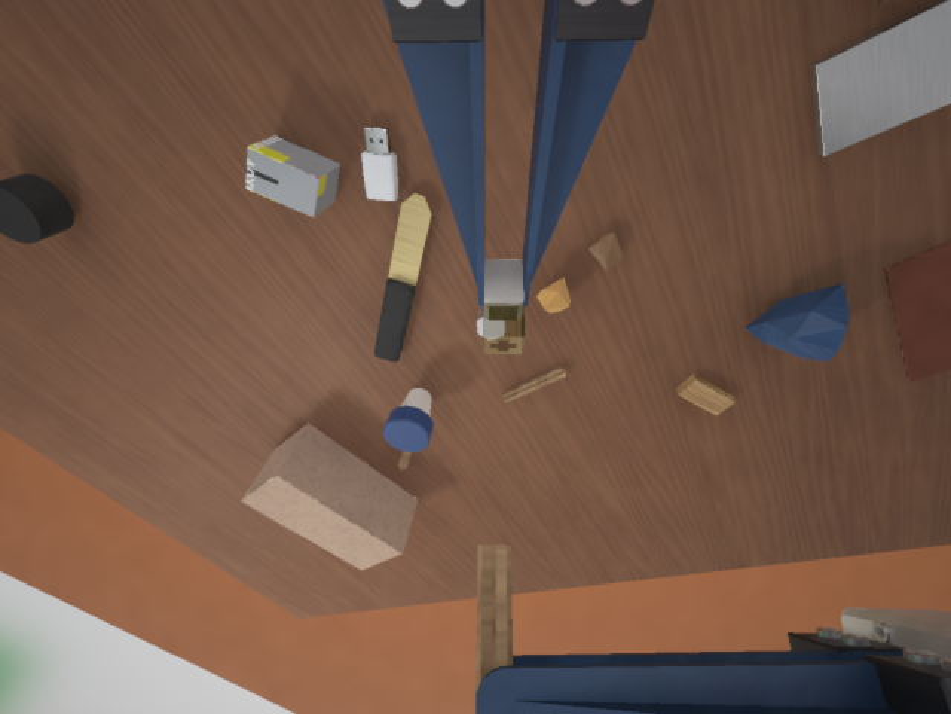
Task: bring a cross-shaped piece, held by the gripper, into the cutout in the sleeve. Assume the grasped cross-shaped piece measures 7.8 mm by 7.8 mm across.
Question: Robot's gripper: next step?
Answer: Tilt the cross-shaped piece's tail end 2° further from the camera, pivoting on its tip. Turn it 24° anticlockwise, as seen from its tail end. Shift the cross-shaped piece 2.7 mm to the right and 10.5 mm further from the camera. Then slide it straight in.
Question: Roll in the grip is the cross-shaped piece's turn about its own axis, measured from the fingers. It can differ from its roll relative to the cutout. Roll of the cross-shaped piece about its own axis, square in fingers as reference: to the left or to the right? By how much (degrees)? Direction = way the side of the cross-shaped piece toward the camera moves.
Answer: Right, 24°
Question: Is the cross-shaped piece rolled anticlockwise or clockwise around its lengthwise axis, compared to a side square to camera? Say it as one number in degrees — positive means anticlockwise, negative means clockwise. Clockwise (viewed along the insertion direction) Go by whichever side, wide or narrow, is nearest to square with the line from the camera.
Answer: -25
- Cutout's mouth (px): [503, 345]
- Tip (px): [494, 544]
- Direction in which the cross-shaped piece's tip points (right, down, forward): [0.02, -0.90, 0.44]
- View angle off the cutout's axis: 65°
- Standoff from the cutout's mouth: 60.2 mm
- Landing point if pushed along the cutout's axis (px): [495, 331]
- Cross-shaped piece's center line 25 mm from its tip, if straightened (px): [494, 665]
